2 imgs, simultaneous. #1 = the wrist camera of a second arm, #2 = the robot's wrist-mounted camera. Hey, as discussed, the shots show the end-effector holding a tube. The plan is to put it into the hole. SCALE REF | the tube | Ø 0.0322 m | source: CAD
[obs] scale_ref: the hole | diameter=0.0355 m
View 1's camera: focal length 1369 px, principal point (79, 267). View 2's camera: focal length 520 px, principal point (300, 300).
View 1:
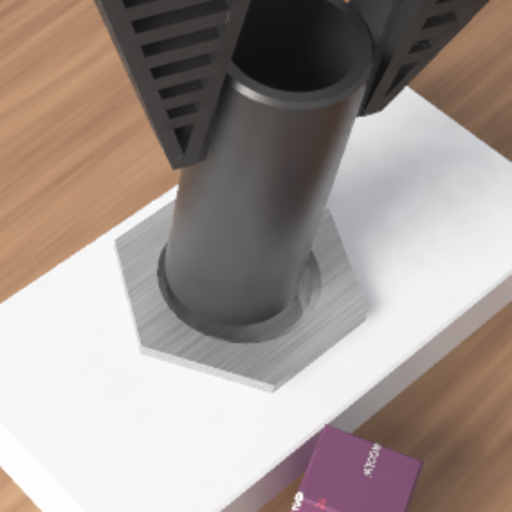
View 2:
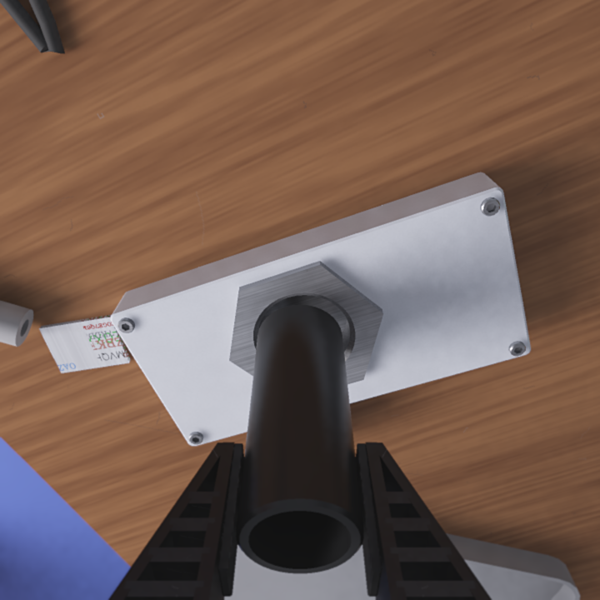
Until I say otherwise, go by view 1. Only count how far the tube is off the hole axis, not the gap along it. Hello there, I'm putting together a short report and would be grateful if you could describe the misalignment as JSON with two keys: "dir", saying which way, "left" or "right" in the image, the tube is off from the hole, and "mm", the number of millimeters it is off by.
{"dir": "left", "mm": 1.9}
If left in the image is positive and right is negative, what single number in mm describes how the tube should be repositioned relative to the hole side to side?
-1.9 mm
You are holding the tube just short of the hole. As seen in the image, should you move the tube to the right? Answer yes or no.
Yes
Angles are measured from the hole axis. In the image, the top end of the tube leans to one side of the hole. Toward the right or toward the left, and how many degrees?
Toward the right, 2.6°
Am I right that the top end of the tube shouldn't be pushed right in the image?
Yes
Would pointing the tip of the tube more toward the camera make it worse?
No
